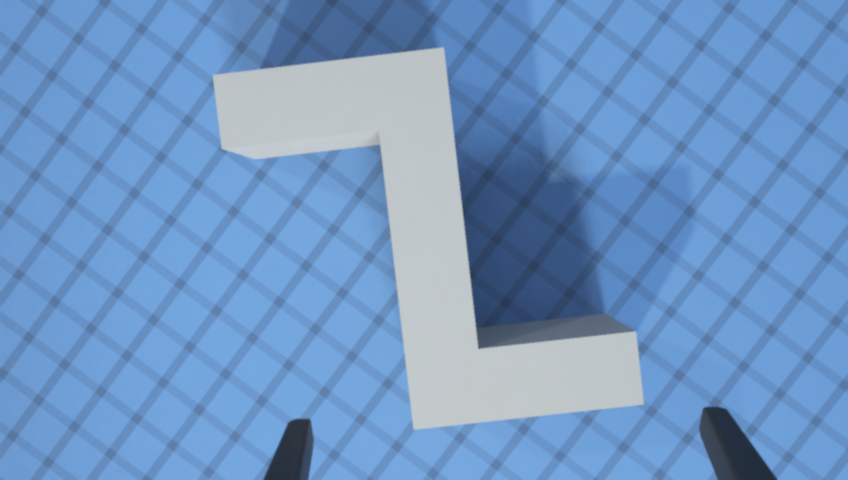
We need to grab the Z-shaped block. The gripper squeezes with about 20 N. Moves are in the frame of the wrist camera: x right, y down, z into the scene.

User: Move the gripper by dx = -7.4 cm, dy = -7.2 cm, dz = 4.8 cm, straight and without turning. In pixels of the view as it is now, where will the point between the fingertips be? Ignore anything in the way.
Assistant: (155, 56)

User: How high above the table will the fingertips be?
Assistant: 4.3 cm

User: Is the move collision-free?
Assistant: Yes

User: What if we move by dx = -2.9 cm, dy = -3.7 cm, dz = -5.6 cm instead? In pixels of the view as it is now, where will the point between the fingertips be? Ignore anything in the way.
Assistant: (264, 170)

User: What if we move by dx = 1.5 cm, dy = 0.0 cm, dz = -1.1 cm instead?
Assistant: (609, 443)

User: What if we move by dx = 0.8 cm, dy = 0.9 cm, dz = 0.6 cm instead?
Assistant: (545, 467)

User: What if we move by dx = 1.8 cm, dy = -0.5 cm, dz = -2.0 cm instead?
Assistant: (648, 418)

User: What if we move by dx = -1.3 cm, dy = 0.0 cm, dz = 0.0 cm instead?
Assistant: (429, 424)

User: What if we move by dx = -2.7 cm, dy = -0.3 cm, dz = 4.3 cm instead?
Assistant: (363, 366)
